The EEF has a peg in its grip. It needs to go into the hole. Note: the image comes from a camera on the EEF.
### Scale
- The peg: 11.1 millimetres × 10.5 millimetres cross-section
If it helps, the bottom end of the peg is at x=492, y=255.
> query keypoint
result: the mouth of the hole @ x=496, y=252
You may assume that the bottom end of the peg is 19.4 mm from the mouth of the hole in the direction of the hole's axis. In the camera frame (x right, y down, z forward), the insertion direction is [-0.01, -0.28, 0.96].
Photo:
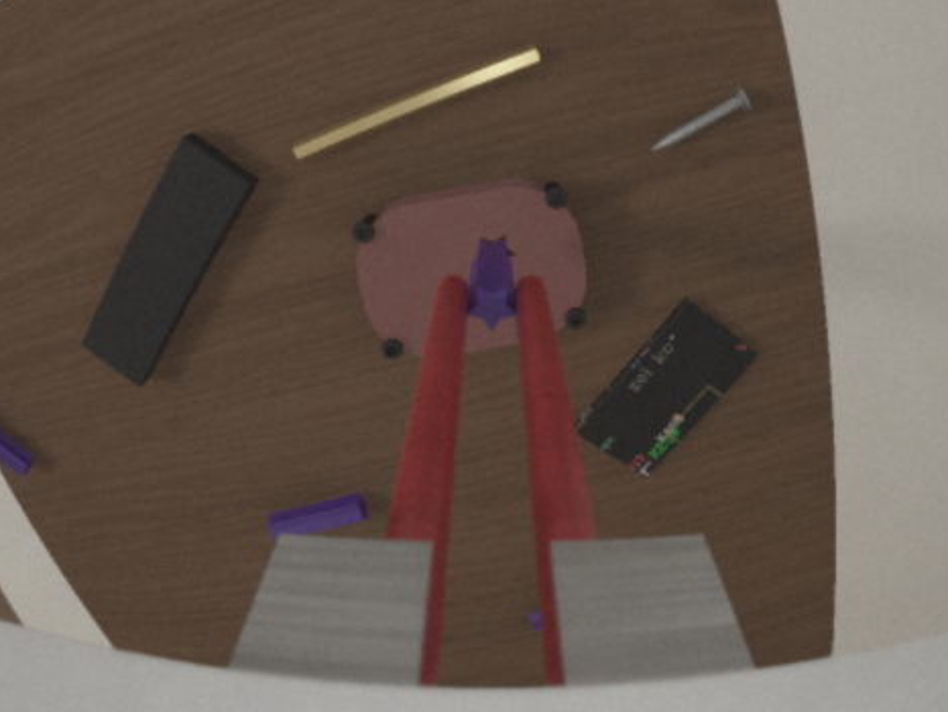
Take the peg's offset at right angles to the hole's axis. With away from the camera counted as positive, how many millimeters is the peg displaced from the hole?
-5.1 mm
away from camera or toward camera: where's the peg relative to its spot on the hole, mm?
toward camera, 5.1 mm
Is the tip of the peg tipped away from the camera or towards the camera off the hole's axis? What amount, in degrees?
towards, 0.1°
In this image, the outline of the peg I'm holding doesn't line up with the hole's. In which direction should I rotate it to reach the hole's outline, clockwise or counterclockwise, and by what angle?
Counterclockwise, 10.6°.
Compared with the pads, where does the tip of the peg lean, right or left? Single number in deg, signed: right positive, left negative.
0.0
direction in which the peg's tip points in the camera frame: [-0.01, -0.28, 0.96]
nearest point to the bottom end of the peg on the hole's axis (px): x=496, y=273
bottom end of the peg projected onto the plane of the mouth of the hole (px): x=492, y=236
